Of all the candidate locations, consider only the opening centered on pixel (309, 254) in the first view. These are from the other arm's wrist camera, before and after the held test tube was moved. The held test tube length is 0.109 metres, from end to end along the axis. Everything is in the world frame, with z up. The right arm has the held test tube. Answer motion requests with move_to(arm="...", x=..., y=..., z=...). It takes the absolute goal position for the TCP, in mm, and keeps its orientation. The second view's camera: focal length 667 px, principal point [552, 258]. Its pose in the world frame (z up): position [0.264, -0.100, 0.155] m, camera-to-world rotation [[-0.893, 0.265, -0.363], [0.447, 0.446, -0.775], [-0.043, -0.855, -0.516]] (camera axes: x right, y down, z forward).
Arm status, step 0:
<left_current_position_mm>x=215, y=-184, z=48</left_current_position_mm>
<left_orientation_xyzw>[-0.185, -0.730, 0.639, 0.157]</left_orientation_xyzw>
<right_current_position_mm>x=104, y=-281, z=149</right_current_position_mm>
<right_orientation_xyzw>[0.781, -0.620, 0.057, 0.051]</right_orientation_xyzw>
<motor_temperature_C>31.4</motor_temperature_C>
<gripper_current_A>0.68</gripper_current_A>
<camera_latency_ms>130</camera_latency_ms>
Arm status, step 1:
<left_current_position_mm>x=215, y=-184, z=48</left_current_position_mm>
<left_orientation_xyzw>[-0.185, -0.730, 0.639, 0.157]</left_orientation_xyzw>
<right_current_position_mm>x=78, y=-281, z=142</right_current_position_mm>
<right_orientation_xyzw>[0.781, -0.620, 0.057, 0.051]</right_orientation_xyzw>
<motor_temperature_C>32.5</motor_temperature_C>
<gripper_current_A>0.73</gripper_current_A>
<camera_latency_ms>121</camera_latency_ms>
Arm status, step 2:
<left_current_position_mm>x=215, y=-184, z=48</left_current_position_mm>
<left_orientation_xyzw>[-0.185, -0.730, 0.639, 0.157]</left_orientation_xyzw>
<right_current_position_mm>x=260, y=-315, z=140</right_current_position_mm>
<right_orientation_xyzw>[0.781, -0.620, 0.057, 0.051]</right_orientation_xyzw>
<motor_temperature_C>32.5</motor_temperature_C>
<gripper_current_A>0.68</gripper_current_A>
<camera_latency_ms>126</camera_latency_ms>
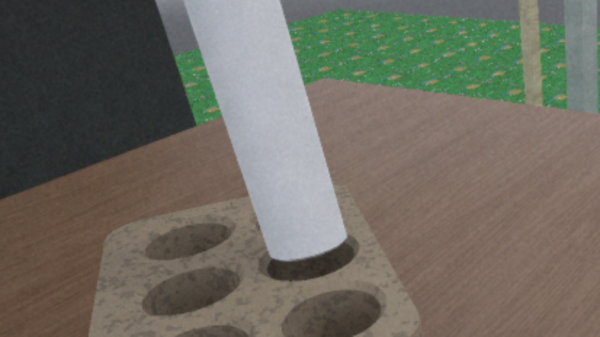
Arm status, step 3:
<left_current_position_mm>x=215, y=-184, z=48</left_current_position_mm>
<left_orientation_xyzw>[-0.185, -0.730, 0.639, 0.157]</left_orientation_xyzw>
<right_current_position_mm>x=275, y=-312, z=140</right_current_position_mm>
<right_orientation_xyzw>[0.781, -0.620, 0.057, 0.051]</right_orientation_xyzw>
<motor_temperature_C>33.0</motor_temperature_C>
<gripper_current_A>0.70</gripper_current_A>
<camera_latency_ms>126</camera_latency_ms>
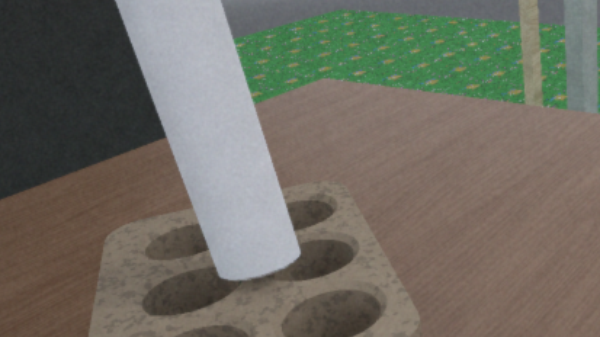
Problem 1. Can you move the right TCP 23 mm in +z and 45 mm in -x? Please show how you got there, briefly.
Now at x=275, y=-312, z=140
Move by x=-45, y=0, z=23
x: 275 - 45 = 230
y: -312 + 0 = -312
z: 140 + 23 = 163
Answer: move_to(arm="right", x=230, y=-312, z=163)

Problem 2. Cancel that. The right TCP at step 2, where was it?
x=260, y=-315, z=140
